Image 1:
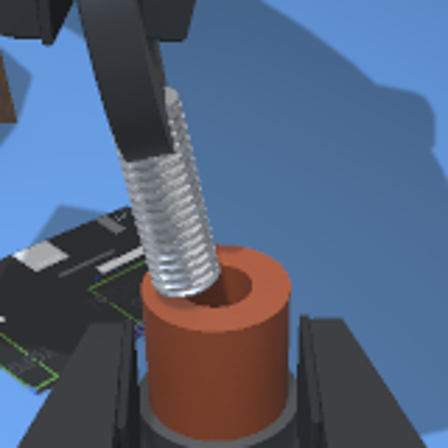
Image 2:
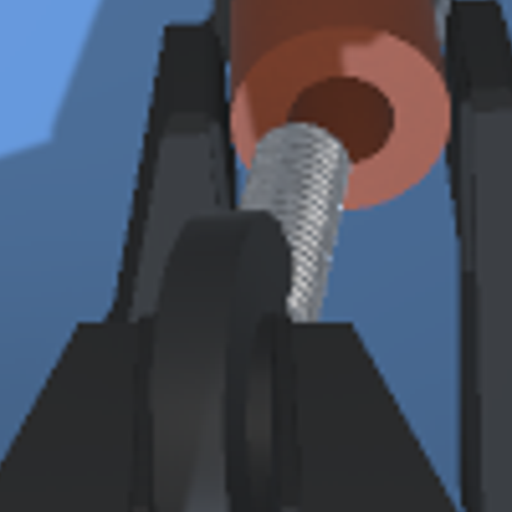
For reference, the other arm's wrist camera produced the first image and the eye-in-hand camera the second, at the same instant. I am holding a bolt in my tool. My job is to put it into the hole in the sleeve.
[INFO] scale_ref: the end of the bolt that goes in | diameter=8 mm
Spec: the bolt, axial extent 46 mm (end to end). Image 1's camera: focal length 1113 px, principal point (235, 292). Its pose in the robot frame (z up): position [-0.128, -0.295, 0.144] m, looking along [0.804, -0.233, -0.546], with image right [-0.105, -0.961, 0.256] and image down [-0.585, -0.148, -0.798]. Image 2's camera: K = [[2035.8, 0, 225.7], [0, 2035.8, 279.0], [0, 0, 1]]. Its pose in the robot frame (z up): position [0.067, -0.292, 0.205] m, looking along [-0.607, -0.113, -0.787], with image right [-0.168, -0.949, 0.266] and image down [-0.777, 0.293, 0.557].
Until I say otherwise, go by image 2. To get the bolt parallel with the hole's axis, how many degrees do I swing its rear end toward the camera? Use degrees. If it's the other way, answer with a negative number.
-1
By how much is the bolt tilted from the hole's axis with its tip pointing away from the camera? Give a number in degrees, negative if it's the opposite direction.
1
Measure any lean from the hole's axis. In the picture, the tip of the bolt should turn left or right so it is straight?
left
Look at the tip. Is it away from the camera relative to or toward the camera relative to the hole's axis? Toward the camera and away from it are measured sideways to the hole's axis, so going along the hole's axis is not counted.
away
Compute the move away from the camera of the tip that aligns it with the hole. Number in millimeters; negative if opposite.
-1.9
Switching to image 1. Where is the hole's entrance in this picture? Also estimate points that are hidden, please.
(216, 285)
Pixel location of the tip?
(186, 278)
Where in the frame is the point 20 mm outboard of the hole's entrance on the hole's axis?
(212, 132)
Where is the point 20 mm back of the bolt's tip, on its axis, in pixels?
(147, 121)
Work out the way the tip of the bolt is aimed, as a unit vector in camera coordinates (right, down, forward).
[0.18, 0.81, 0.56]
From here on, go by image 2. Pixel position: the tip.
(301, 162)
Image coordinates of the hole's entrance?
(340, 121)
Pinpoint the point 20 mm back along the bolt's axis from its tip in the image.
(263, 318)
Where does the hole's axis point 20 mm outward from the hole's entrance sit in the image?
(354, 276)
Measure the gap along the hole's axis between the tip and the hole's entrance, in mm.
2.5 mm
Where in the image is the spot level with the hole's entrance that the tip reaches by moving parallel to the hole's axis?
(300, 145)
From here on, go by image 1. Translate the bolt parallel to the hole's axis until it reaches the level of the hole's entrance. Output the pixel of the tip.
(187, 296)
